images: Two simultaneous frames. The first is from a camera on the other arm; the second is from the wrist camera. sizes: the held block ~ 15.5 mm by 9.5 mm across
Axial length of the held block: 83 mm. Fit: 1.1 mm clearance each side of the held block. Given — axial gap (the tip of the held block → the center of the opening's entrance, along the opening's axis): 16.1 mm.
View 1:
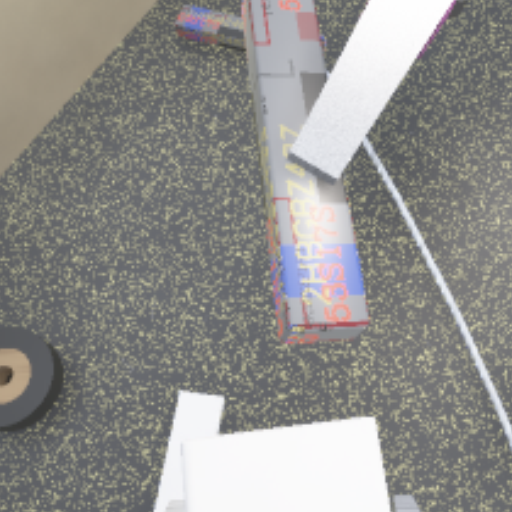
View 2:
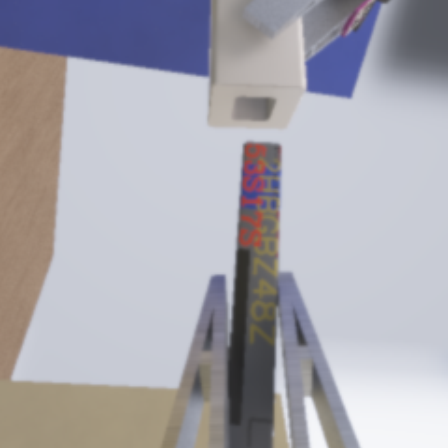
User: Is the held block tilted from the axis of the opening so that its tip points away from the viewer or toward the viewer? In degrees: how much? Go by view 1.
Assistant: Toward, 4°
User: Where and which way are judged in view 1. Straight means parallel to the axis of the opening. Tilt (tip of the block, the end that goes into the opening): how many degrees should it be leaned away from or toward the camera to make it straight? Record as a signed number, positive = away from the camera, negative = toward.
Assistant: 4°
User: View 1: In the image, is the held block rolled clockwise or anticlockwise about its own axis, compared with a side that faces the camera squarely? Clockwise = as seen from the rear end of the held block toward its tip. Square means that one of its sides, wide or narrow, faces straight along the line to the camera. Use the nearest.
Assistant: Anticlockwise
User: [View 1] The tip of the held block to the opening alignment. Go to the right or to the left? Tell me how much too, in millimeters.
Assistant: Left, 11.2 mm
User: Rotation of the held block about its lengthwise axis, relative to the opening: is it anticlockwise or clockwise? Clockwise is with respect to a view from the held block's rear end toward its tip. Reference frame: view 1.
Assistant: Anticlockwise
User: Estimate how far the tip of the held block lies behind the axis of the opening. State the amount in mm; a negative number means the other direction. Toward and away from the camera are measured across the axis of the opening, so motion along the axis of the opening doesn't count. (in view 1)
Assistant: 0.5
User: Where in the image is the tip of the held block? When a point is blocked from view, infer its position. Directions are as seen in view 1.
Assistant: (324, 335)
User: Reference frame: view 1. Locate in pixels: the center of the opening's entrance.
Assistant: (274, 434)
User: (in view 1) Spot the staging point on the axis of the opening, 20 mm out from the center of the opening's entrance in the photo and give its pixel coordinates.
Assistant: (261, 322)
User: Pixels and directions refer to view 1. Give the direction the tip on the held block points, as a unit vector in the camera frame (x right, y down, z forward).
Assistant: [0.12, 0.91, -0.41]
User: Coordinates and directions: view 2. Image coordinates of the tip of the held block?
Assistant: (262, 151)
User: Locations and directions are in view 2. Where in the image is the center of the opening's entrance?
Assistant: (253, 109)
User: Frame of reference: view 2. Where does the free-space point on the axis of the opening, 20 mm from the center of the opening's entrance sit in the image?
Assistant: (254, 178)
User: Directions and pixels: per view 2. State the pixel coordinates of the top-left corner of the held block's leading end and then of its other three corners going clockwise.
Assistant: (246, 141), (278, 142), (276, 160), (247, 159)
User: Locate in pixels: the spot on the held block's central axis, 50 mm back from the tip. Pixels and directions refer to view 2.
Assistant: (251, 382)
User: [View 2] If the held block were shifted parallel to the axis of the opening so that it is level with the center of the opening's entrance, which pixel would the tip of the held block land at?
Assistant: (260, 93)
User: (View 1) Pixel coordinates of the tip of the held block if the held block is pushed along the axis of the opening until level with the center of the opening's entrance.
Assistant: (337, 425)
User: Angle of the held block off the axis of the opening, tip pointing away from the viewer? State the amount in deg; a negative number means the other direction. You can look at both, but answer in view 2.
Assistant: 1
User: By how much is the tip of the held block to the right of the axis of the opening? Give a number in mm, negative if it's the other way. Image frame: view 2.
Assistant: 2.3
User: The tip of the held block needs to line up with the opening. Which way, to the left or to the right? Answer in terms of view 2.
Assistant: Left
